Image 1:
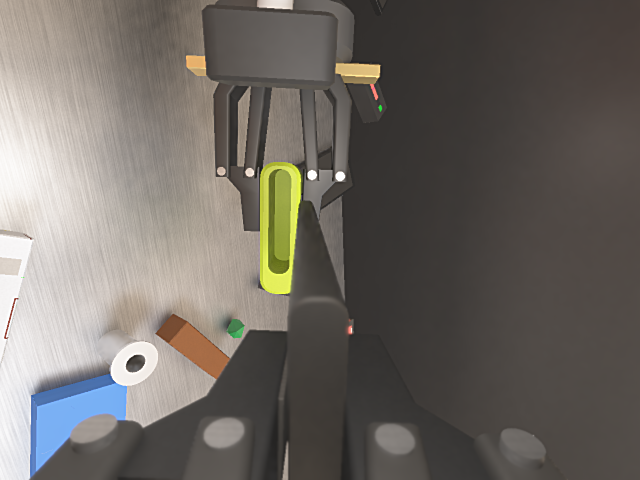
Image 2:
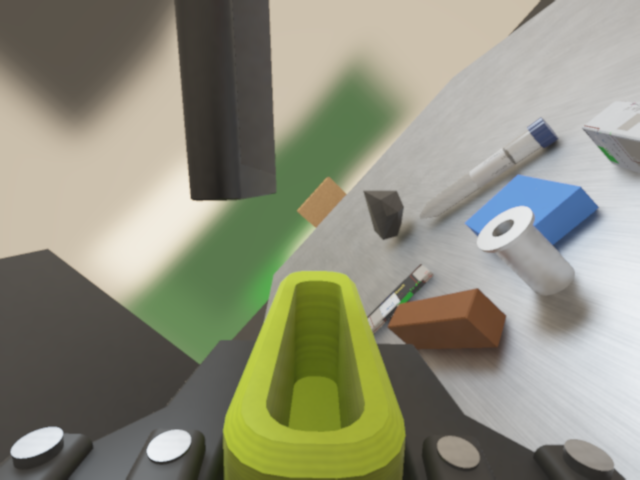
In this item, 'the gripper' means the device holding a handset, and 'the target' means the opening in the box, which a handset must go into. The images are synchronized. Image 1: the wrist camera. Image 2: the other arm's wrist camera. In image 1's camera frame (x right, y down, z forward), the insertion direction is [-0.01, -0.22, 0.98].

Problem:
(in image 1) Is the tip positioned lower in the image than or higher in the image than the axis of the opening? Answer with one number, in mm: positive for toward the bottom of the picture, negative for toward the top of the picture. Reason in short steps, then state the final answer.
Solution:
Tip at x=305, y=255, opening at x=279, y=223
Gap along the axis ≈ 23.0 mm
Pushed straight in, it lands at x=306, y=244
Its miss has a component of 21.1 px toward the bottom of the picture
Scale that way ≈ 1.82 px/mm
Offset = 21.1 / 1.82 = 11.6 mm
=> +11.6
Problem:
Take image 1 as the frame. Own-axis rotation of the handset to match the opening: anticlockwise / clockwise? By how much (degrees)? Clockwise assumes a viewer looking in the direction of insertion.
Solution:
clockwise, 1°
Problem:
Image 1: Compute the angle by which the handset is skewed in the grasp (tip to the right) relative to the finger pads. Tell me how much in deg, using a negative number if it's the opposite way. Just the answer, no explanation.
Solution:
-3
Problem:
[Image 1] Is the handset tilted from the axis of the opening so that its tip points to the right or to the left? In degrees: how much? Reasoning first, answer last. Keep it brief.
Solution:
Tip at x=305, y=255
50 mm back along its center line: x=307, y=293
If it were straight, that would be at x=301, y=292
The difference has a component of 6.1 px to the right
At about 3.03 px/mm, that's 6.1 / 3.03 = 2.0 mm
Its tail end leans asin(2.0 / 50) = 2° that way, so its tip points to the left
=> left, 2°
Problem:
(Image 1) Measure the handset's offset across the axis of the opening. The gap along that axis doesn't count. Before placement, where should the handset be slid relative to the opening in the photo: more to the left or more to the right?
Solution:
It should be slid more to the left.
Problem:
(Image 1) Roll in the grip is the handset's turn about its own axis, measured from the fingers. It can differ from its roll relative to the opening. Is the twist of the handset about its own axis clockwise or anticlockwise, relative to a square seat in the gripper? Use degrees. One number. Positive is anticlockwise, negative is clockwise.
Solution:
+1
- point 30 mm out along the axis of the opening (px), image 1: x=272, y=233
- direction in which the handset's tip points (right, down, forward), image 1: [-0.05, -0.22, 0.97]
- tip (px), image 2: x=248, y=195
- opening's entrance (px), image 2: x=317, y=322
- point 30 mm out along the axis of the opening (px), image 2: x=321, y=159
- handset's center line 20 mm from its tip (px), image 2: x=242, y=94
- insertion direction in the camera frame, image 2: [-0.02, 0.98, 0.17]
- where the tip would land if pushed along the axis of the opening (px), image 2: x=249, y=300
